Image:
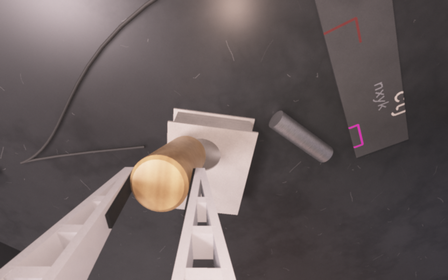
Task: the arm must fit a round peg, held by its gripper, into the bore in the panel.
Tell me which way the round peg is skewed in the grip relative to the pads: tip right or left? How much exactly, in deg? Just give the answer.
right, 4°
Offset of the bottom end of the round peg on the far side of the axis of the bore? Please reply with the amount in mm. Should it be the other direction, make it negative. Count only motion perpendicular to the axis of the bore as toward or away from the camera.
-2
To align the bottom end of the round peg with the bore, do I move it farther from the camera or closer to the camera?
farther
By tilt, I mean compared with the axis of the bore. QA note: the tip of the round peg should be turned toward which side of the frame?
Left
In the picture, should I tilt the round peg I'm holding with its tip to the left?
Yes
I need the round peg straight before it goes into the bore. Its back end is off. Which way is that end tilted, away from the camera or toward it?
Toward the camera.
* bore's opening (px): (200, 155)
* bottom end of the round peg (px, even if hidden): (186, 154)
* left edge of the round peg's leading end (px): (169, 150)
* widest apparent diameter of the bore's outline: 40 px
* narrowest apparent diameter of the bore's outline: 32 px
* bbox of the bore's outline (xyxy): [180, 138, 220, 171]
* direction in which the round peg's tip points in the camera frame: [0.06, -0.17, 0.98]
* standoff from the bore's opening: 5 mm
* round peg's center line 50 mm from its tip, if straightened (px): (174, 205)
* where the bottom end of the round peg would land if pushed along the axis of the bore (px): (187, 151)
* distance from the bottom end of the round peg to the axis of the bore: 11 mm
